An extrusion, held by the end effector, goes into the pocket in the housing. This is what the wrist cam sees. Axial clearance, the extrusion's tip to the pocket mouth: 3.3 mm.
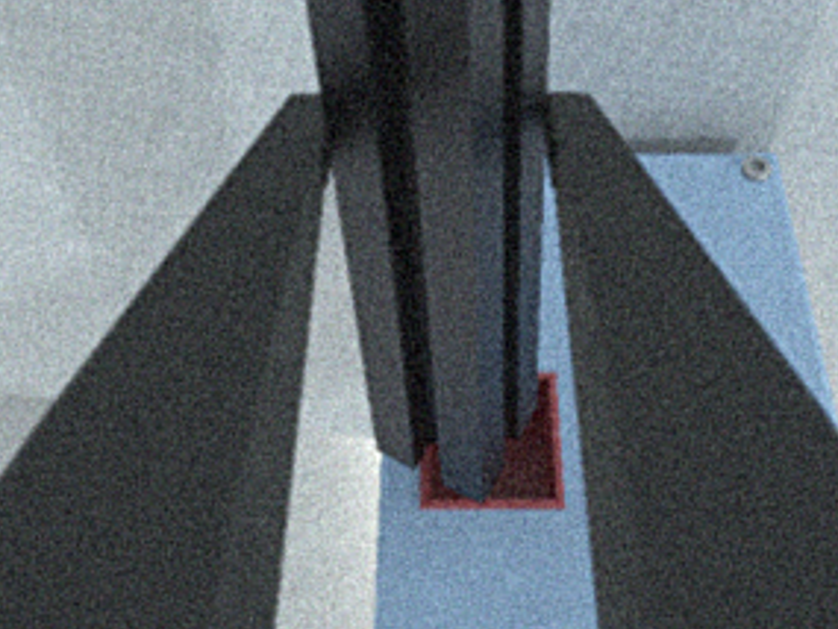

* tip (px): (457, 428)
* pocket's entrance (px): (490, 436)
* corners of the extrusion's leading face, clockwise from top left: (434, 359), (536, 406), (482, 505), (376, 451)
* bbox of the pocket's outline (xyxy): [426, 377, 557, 499]
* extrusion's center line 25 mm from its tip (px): (452, 344)
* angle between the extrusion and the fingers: 78.6°
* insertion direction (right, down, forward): [0.03, 0.64, 0.77]
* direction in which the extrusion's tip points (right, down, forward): [0.05, 0.72, 0.69]
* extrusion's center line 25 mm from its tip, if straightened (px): (455, 361)
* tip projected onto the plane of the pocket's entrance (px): (457, 436)
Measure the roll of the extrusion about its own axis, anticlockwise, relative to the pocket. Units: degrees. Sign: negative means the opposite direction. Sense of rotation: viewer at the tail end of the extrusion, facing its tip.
-28.5
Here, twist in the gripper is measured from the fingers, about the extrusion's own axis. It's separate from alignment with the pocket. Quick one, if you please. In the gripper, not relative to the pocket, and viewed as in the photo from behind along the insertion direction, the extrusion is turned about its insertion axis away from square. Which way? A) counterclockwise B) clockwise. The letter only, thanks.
B
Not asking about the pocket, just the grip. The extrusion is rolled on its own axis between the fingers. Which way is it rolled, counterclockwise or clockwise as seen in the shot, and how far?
Clockwise, 28.7°
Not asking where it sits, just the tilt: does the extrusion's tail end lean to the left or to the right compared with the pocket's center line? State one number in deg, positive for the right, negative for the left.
-1.3
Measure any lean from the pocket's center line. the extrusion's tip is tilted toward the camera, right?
yes
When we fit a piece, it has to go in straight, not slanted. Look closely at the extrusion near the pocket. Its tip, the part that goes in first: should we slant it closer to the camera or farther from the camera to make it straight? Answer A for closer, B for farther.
B
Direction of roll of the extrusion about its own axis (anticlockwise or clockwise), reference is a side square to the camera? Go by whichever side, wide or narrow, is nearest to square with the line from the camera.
clockwise
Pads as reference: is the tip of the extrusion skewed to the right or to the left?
right
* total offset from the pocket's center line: 5.6 mm
